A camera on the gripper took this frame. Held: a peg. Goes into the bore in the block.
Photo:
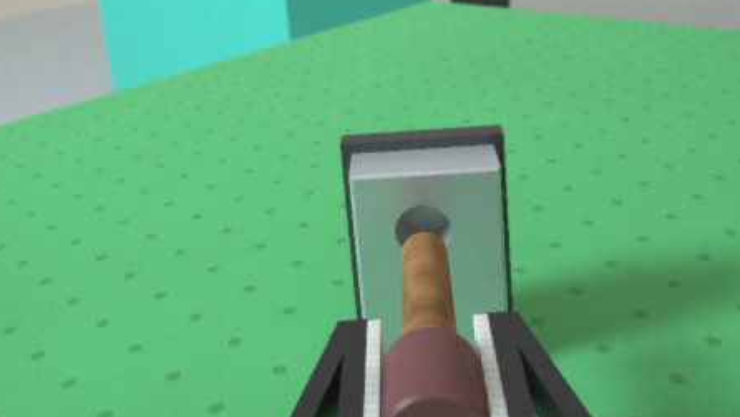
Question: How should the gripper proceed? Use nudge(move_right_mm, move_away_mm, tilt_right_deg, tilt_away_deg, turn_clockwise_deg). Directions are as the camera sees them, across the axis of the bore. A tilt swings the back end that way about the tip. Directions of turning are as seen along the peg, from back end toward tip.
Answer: nudge(0.0, 0.0, 0, 0, 0)
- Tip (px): (424, 253)
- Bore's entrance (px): (423, 231)
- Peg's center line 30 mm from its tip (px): (431, 368)
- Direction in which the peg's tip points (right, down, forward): [0.06, -0.22, 0.97]
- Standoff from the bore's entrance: 7.7 mm
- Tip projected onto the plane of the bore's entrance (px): (423, 231)
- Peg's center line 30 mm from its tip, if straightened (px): (433, 368)
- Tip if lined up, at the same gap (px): (424, 253)
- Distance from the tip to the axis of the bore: 0.0 mm
